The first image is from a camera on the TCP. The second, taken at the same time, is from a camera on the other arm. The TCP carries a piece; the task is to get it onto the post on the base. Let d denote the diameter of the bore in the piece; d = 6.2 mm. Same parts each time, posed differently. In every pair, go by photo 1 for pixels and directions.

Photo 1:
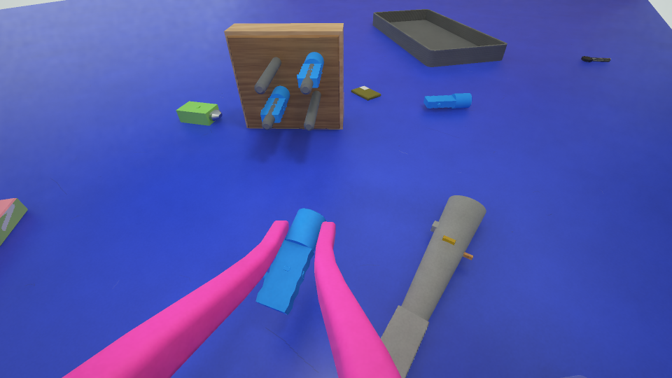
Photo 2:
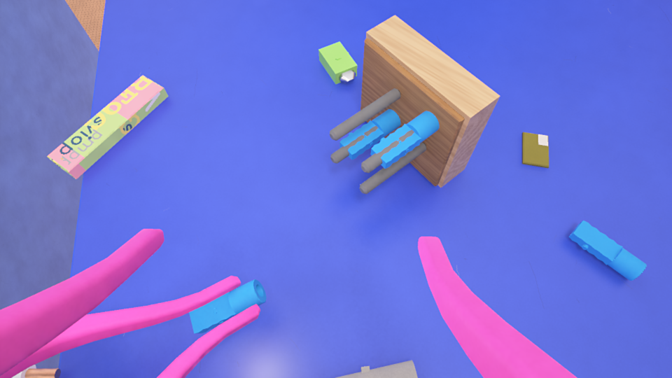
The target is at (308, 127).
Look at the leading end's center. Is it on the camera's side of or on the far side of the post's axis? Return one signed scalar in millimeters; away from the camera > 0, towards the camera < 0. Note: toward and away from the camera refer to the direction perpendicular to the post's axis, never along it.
-3
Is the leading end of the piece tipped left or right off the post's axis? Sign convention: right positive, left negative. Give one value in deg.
12.3
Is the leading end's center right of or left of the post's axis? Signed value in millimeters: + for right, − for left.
10
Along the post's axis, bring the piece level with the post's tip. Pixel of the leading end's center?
(326, 126)
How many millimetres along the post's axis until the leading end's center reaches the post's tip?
69 mm

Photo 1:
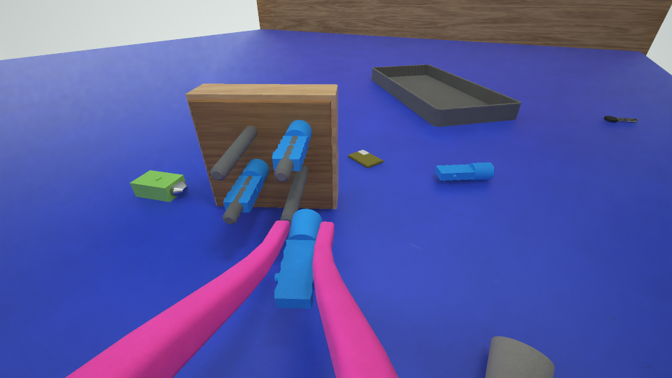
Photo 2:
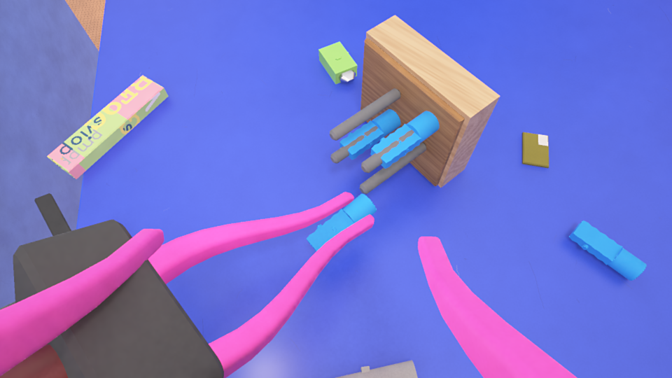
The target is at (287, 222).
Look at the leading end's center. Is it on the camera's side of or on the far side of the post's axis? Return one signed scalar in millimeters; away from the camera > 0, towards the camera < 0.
-7
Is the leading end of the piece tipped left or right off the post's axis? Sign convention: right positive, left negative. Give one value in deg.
-2.4
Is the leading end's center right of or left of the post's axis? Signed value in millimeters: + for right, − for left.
7
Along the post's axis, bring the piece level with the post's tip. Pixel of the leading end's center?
(308, 214)
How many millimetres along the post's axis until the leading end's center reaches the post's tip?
3 mm

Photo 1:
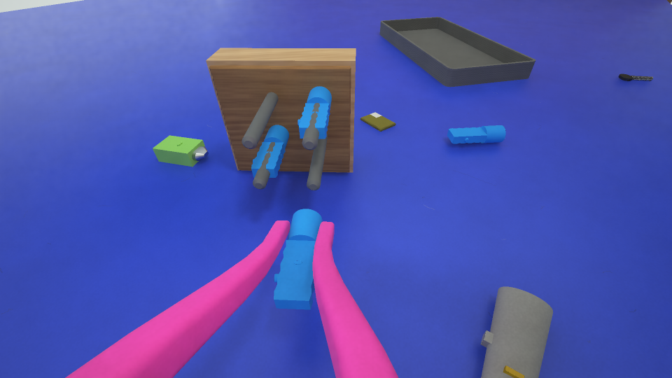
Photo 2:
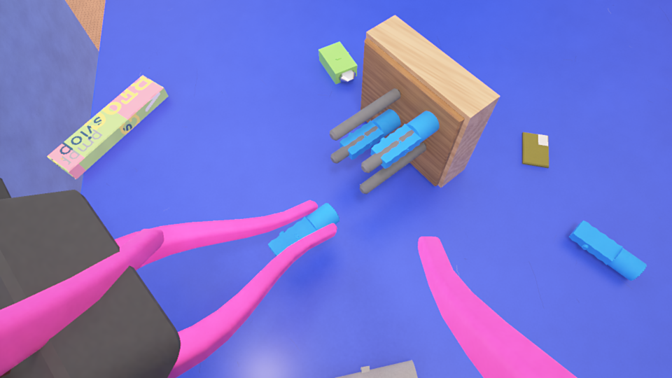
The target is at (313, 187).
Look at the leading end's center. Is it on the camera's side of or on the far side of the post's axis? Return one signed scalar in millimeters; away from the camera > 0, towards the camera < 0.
0
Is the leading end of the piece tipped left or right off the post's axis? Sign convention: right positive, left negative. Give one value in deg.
0.0
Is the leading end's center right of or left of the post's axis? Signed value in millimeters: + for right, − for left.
0
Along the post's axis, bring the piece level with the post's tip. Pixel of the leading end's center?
(313, 187)
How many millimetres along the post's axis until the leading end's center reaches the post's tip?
19 mm

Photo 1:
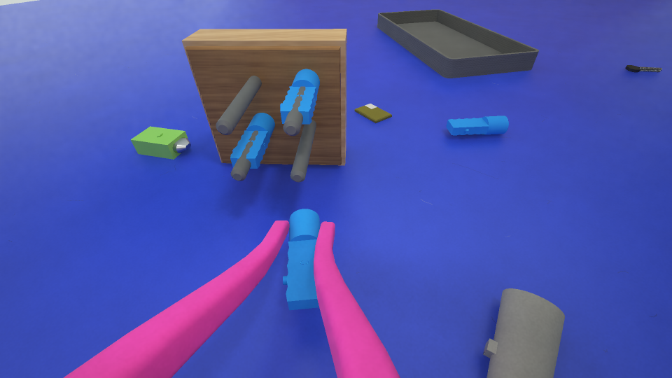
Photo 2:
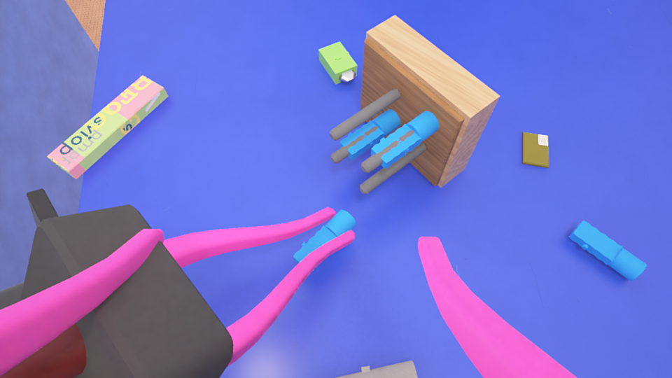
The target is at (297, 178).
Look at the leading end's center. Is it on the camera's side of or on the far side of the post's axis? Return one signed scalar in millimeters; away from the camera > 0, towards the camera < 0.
10
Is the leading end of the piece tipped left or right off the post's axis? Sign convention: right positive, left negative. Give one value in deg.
-8.1
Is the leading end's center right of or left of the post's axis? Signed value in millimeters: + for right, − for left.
6
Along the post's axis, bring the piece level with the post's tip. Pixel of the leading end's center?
(308, 198)
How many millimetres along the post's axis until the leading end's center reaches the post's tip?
11 mm

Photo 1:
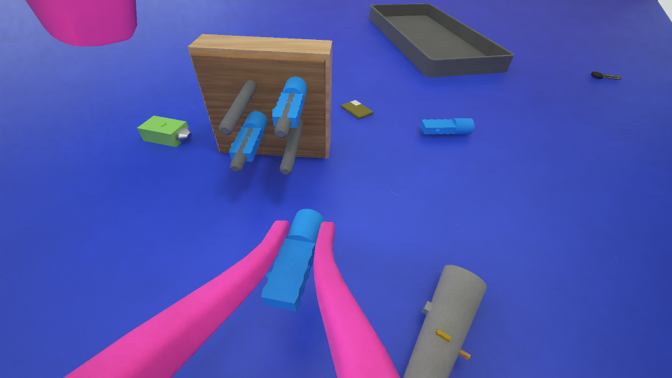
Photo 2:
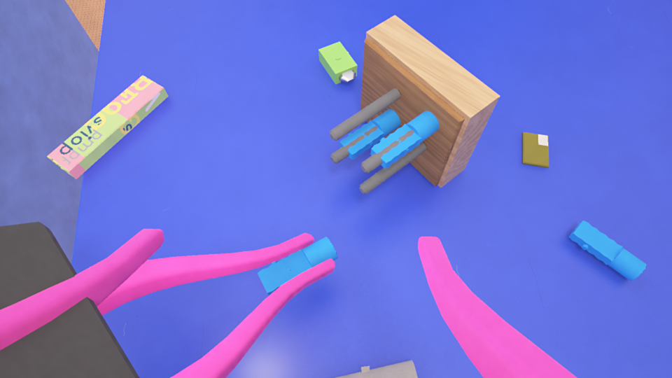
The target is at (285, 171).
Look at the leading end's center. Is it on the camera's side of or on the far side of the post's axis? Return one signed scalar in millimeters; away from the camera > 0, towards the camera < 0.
-8
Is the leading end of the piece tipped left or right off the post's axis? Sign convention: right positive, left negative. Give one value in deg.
8.8
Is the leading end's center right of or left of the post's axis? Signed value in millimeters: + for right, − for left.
14
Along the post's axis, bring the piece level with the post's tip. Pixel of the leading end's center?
(318, 165)
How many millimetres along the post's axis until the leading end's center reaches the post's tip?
32 mm
